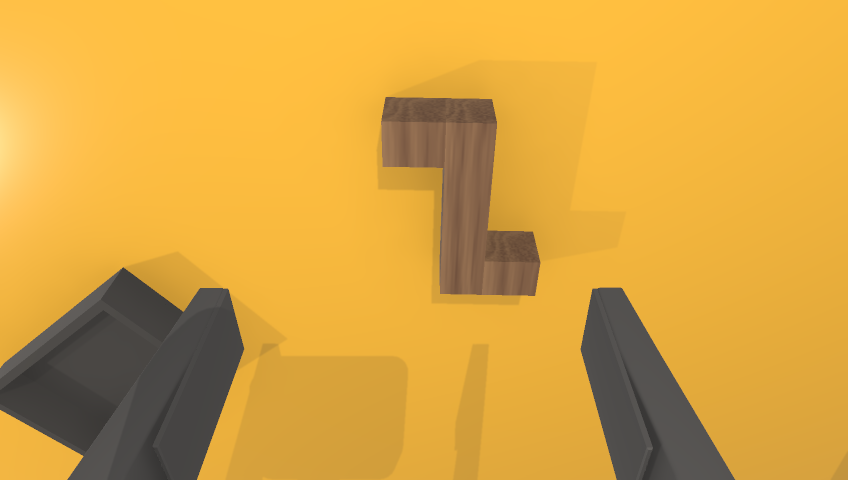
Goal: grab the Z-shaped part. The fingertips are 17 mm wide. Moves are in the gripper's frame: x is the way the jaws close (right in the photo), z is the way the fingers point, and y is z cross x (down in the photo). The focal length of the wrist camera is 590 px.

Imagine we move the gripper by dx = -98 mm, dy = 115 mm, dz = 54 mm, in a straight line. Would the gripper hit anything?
No

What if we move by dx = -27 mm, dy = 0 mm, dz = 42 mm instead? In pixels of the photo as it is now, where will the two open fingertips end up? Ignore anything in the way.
(180, 214) and (452, 213)

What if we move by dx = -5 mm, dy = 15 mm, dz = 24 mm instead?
(254, 299) and (539, 299)

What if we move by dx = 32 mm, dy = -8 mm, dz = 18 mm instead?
(390, 239) and (717, 238)

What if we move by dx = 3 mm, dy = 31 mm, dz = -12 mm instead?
(261, 456) and (589, 458)
